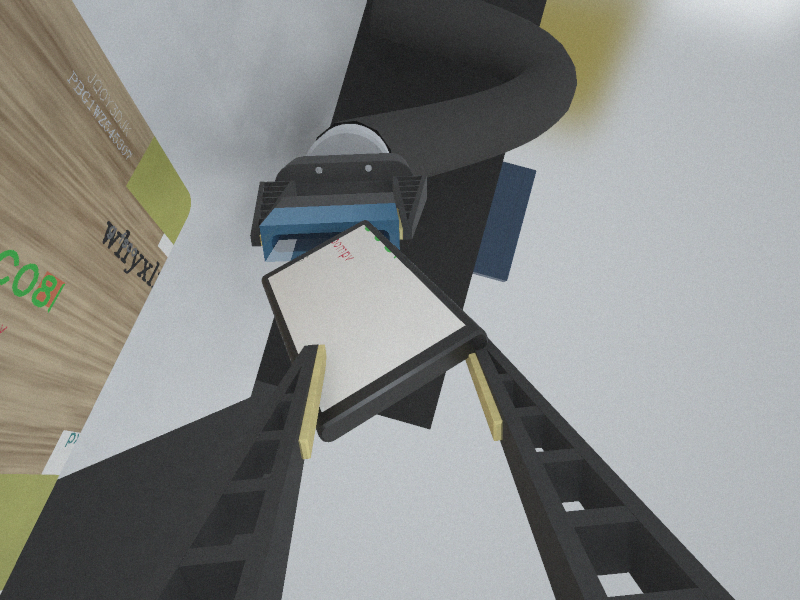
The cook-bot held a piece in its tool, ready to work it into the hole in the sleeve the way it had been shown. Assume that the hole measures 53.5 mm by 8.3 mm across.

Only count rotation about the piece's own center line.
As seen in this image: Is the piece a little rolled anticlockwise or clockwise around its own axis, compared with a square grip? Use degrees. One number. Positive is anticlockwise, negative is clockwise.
18
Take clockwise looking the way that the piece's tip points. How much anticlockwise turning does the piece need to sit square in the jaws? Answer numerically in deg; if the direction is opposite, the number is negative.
-18
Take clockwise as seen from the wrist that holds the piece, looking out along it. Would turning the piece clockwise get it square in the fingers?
Yes
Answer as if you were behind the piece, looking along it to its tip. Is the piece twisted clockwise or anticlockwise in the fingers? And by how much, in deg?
Anticlockwise, 18 deg
